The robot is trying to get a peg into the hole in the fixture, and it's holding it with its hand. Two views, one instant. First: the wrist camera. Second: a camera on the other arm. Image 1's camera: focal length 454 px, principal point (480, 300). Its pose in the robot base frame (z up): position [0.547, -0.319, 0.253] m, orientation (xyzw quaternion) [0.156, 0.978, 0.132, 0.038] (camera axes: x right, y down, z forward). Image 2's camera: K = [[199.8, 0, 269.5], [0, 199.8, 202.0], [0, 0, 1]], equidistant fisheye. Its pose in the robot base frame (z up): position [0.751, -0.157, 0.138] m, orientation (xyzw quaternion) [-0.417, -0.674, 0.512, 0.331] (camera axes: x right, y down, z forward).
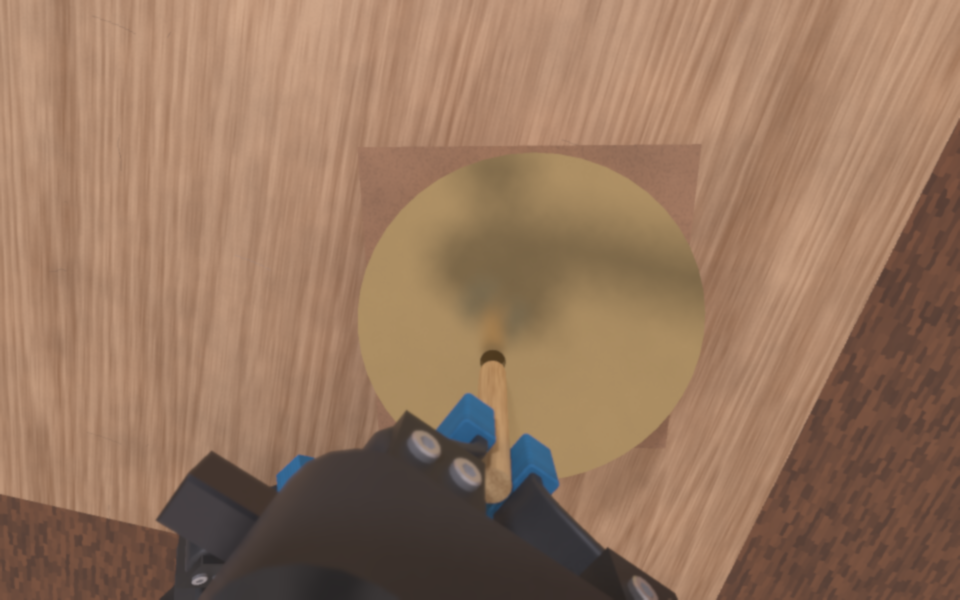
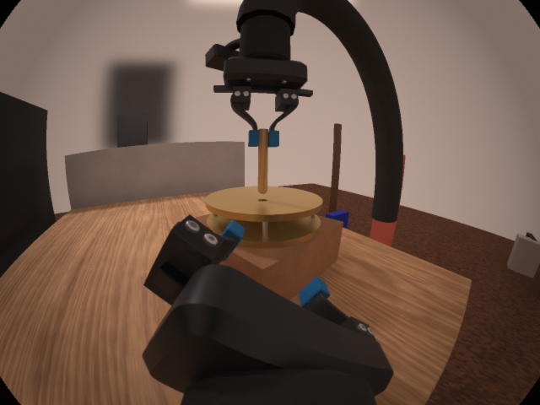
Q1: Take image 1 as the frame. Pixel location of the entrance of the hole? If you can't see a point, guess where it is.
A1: (492, 361)
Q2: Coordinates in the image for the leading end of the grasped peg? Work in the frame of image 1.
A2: (492, 369)
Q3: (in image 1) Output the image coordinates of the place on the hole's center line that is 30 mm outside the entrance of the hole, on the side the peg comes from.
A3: (492, 398)
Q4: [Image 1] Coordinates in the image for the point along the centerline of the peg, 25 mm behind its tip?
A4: (492, 400)
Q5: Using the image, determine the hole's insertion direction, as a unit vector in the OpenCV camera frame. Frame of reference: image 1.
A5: [0.03, -0.27, 0.96]
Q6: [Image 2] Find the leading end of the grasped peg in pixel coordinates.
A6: (262, 194)
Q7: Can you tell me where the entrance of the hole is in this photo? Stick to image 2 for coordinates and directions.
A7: (262, 200)
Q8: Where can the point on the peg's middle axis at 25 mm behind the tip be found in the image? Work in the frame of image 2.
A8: (262, 170)
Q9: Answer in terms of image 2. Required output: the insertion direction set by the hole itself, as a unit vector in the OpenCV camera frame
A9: [-0.02, 0.97, 0.26]
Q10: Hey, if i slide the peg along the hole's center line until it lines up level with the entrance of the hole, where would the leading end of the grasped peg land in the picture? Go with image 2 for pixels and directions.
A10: (262, 200)
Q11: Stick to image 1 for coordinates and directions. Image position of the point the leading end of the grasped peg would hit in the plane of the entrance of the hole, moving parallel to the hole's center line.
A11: (492, 361)
